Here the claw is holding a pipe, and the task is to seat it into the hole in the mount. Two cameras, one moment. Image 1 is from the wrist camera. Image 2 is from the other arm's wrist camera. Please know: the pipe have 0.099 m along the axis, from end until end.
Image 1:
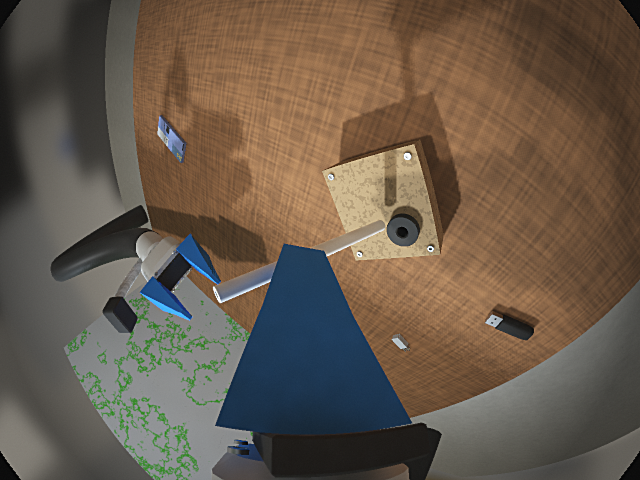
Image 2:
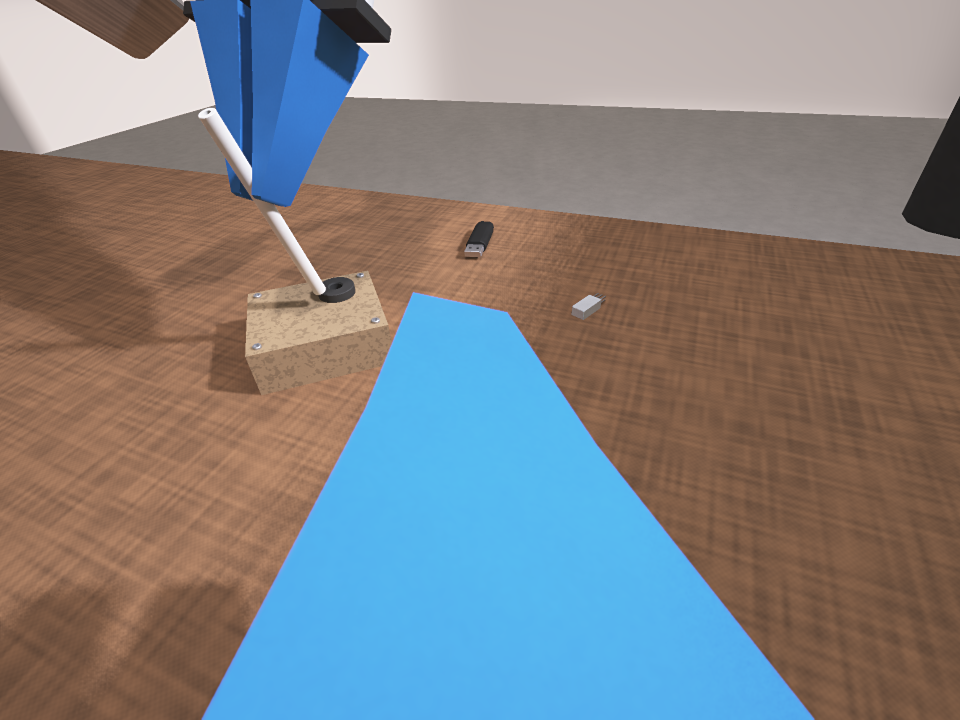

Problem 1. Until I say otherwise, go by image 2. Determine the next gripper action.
Tilt the pipe's tail end 13 degrees right and 15 degrees to the far side, pivoting on its leading end. Move the pipe 9 mm right and 10 mm to the far side. Then guide it straight in.
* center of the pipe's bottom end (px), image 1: [380, 225]
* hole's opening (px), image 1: [402, 232]
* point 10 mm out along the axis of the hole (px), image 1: [398, 240]
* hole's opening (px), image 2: [335, 285]
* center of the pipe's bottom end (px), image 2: [319, 290]
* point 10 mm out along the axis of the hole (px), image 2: [331, 269]
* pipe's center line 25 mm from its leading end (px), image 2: [298, 256]
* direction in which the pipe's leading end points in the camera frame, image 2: [0.17, 0.55, 0.82]
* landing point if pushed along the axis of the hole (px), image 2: [321, 297]
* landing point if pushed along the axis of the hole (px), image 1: [383, 221]
